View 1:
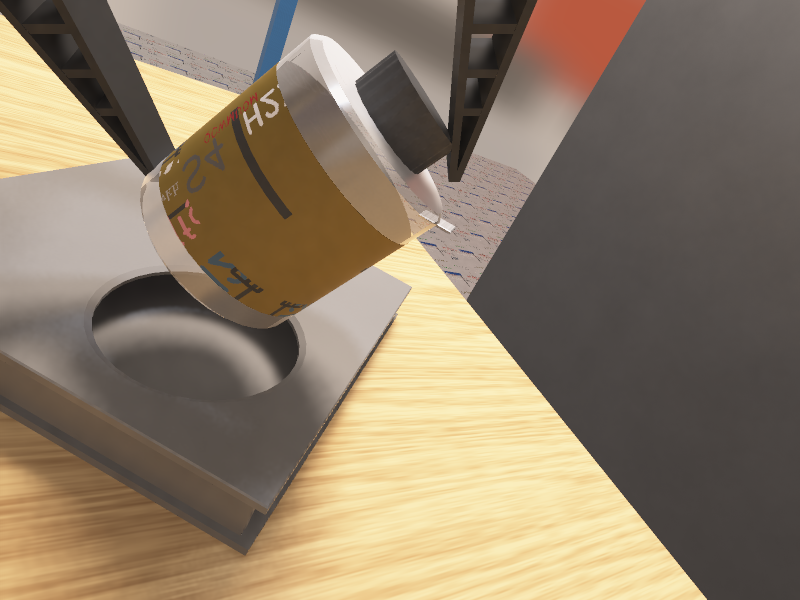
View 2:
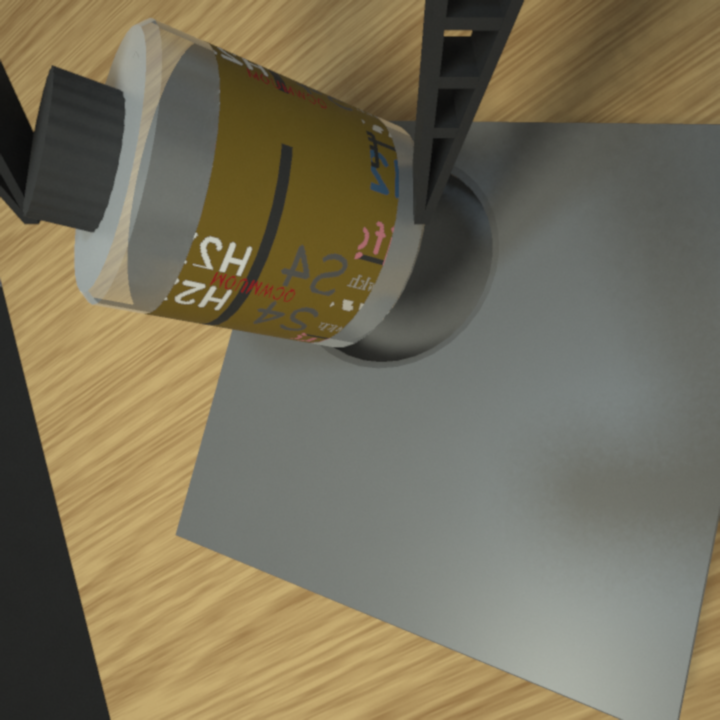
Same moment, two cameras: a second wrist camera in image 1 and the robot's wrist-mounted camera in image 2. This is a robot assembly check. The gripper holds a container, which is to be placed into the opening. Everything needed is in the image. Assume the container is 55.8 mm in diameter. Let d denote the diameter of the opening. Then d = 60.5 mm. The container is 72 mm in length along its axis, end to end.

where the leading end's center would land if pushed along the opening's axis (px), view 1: x=203, y=314
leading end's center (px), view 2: x=358, y=238
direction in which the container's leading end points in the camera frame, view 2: [0.82, 0.14, 0.56]
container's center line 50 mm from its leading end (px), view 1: x=356, y=151
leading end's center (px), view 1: x=223, y=248
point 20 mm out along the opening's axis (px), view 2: x=358, y=233
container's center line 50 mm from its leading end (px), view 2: x=158, y=178
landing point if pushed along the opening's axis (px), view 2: x=395, y=270
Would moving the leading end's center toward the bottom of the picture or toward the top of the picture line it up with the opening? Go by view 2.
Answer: up
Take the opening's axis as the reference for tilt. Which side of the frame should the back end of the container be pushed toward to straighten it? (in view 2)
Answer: Right
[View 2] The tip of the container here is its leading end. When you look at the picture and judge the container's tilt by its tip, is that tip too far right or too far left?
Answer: The tip is too far right.
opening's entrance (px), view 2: x=387, y=258
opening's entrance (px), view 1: x=206, y=324
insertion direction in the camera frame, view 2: [0.42, 0.19, 0.89]
